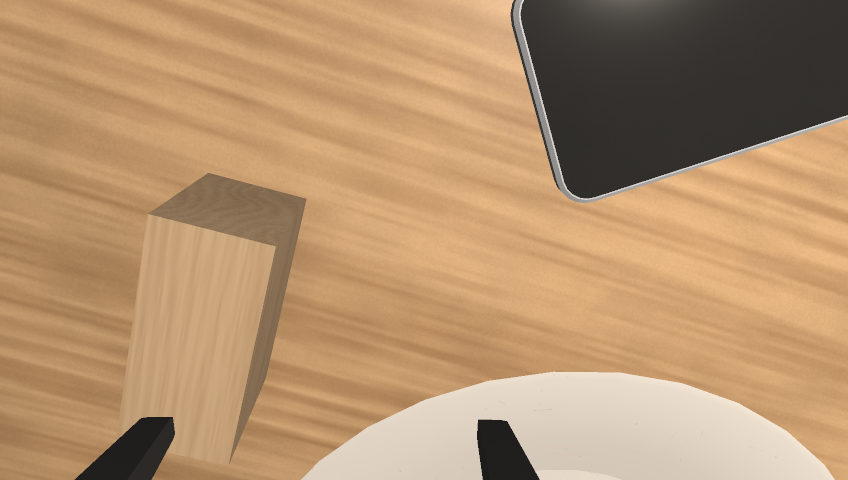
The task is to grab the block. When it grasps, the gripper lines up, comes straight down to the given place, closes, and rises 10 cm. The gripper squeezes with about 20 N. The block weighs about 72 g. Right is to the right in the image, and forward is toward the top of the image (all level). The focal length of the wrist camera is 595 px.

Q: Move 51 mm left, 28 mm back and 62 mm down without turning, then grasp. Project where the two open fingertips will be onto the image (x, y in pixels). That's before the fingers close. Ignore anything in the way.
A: [100, 381] and [300, 383]

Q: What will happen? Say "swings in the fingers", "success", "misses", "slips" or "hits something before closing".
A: success
